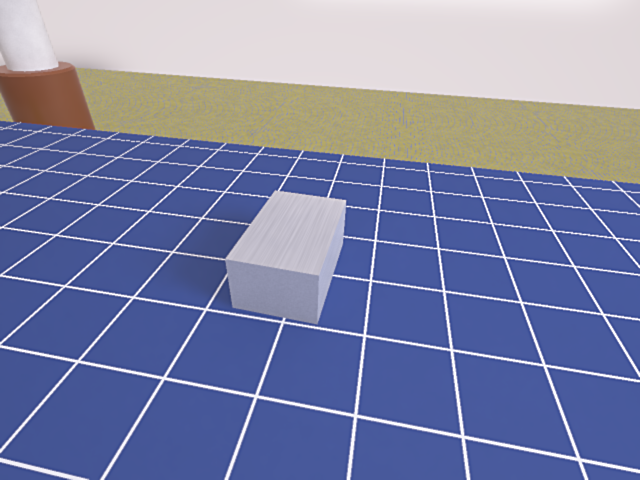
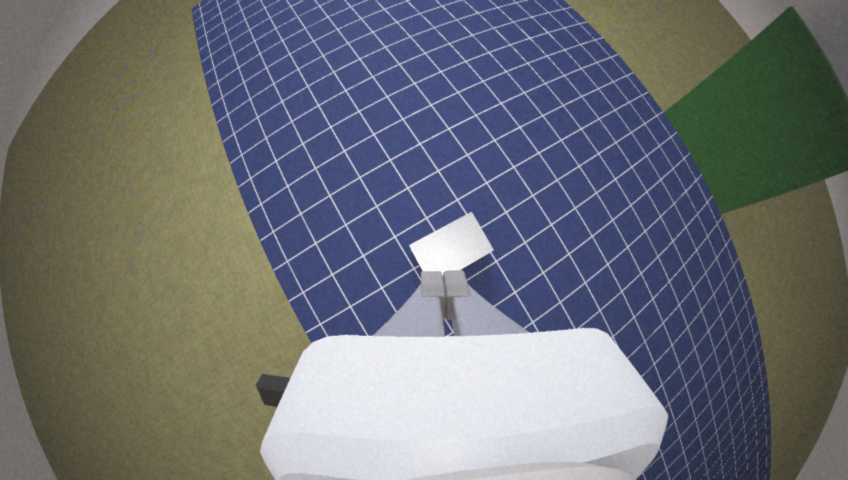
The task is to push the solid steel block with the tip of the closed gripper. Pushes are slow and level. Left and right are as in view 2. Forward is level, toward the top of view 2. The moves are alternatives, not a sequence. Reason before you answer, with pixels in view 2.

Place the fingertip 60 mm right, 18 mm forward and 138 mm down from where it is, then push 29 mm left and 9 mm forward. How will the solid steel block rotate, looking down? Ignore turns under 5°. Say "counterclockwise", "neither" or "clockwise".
Center of mass: [450, 249]
Path: [496, 264] to [464, 255]
The line of the push goes through the center of mass.
The fingertip meets that side 44° from head-on, so it slides along it, and the force ends up right of the center of mass.
That turns it counterclockwise.
Answer: counterclockwise

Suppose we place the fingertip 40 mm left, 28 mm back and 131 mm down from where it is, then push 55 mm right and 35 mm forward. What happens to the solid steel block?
Center of mass: [450, 249]
Path: [386, 315] to [449, 276]
Looking along the push, its line passes 20 mm right of the center of mass.
Pushing on the right turns it counterclockwise.
Answer: It slides, and turns counterclockwise by about 15° (seen from above).
